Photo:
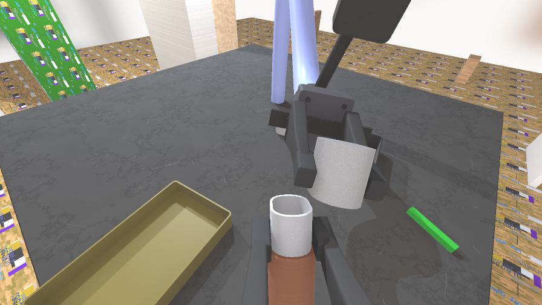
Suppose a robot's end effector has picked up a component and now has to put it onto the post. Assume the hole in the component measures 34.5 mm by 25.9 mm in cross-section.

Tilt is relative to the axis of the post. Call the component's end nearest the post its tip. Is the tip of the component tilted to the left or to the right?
The tip is tilted to the left.

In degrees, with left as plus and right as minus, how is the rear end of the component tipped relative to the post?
-11°

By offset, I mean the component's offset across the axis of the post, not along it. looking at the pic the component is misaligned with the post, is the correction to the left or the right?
to the left

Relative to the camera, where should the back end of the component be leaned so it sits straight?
Toward the camera

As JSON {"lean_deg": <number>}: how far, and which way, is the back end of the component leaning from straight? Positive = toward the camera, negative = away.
{"lean_deg": -3}

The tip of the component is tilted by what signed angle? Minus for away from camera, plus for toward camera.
+3°

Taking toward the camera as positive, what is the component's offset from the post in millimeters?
-11 mm

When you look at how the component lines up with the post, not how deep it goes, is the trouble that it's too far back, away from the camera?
Yes

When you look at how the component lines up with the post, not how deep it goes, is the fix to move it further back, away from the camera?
No
